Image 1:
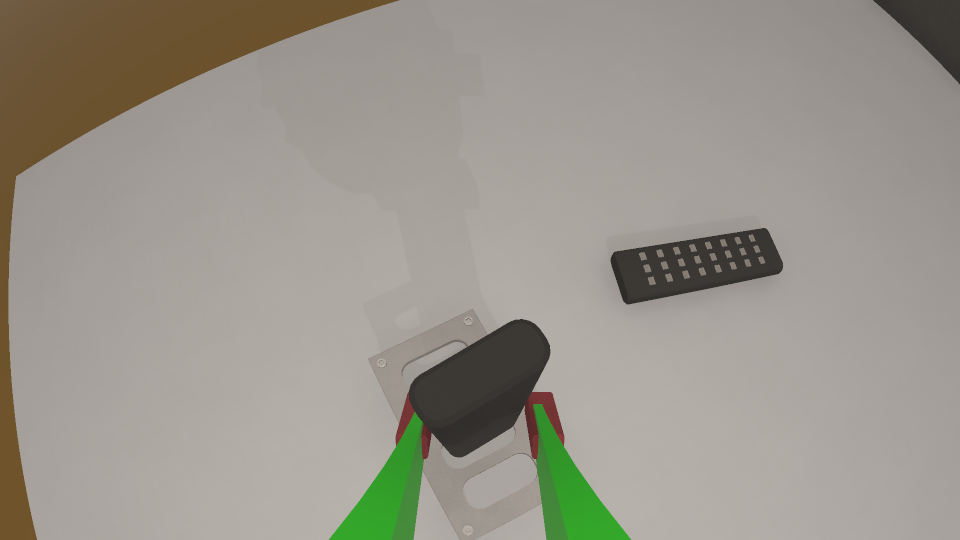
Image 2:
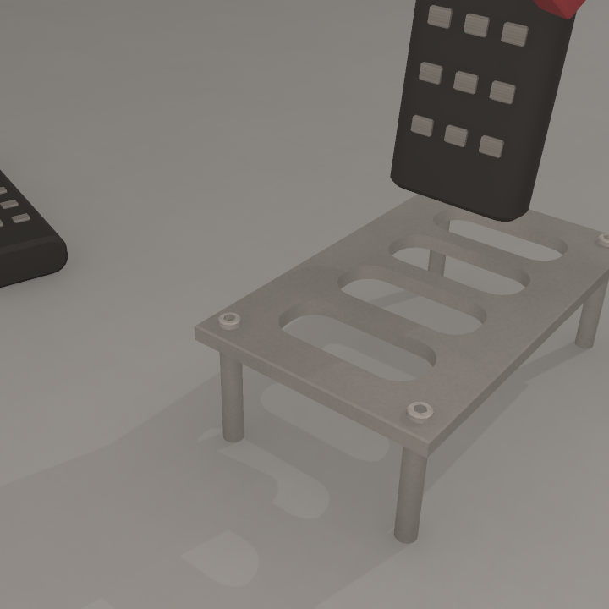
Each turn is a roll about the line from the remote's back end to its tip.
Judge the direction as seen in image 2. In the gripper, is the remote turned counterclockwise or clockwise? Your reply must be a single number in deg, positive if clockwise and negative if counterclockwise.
-32
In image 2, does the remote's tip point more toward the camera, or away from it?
away
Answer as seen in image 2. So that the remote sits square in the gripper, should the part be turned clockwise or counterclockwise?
clockwise
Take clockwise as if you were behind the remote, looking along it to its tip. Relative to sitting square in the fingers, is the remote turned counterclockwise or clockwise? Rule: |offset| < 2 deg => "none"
counterclockwise
